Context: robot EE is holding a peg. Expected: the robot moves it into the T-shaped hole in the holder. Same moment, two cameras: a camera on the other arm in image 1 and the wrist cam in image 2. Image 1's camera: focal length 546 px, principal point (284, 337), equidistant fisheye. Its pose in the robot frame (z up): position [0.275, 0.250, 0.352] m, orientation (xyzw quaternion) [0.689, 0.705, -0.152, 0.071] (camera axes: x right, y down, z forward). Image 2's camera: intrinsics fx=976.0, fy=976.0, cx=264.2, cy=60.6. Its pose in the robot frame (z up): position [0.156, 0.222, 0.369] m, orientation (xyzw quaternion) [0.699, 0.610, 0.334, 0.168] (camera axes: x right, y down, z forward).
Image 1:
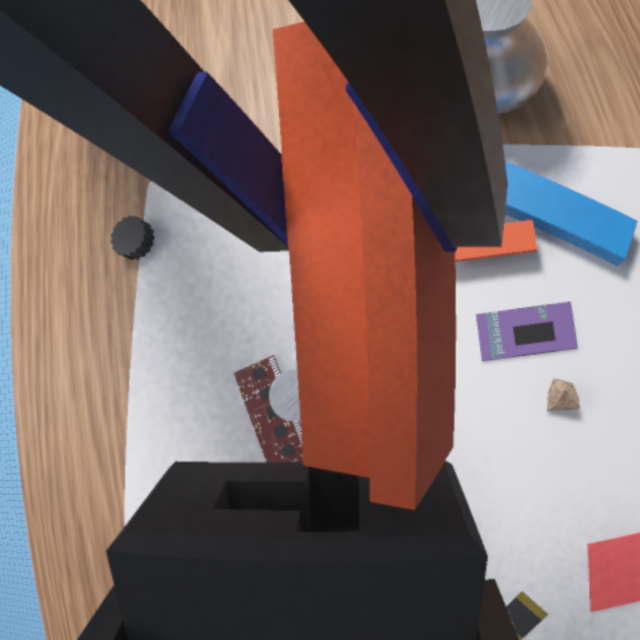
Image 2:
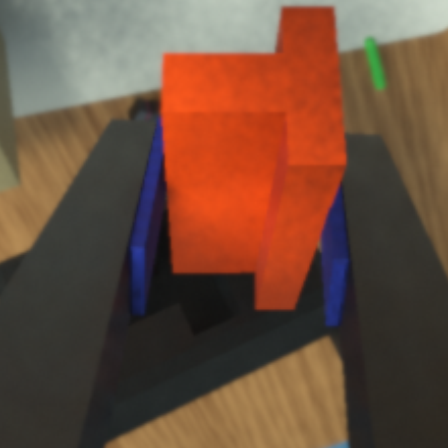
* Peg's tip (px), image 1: (373, 465)
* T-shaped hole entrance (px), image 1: (288, 495)
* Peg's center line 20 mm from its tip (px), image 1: (369, 329)
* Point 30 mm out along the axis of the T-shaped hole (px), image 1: (276, 299)
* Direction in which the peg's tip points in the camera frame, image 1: [0.07, 0.97, 0.23]
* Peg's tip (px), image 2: (232, 250)
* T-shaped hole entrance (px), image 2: (154, 282)
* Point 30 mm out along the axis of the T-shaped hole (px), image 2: (144, 214)
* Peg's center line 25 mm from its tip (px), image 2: (238, 197)
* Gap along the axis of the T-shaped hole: 5.9 mm
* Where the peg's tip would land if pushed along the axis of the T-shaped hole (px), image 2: (231, 262)
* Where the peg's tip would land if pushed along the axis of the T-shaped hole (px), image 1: (373, 501)
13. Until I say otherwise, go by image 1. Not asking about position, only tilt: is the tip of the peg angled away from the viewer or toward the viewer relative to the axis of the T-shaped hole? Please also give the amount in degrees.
Away, 2°
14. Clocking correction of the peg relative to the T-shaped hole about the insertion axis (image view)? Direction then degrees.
CCW 24 deg
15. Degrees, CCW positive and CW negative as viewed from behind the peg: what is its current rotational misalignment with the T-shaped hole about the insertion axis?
-24°
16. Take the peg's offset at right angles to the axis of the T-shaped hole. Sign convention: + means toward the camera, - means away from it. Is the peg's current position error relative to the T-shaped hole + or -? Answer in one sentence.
The error is +.
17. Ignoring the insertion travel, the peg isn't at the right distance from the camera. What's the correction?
Move it farther from the camera.
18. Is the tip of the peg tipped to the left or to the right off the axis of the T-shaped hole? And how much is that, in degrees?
Right, 1°
